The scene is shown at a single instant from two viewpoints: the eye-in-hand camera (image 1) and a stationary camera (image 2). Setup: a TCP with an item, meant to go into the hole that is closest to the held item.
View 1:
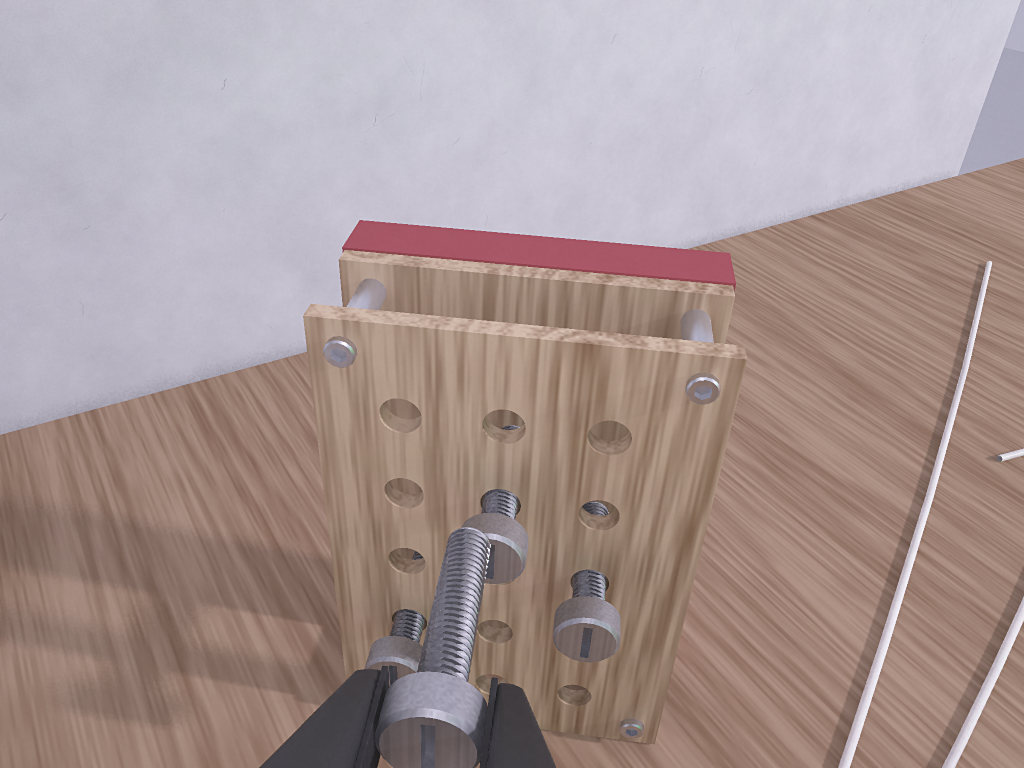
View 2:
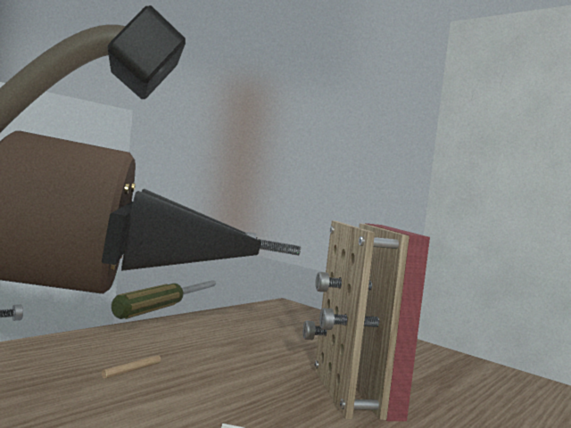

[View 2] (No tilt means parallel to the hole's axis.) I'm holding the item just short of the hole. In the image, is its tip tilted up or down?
Down
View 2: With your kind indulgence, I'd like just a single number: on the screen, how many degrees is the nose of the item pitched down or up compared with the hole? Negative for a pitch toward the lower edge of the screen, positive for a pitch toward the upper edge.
-4°
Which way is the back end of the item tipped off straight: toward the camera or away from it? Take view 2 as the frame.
The back end is tipped toward the camera.
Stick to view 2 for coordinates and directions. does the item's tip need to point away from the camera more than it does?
no
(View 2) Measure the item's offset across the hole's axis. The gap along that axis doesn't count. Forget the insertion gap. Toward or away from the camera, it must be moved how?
Toward the camera
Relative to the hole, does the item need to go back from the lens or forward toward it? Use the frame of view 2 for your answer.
Forward toward the lens, 1 mm.
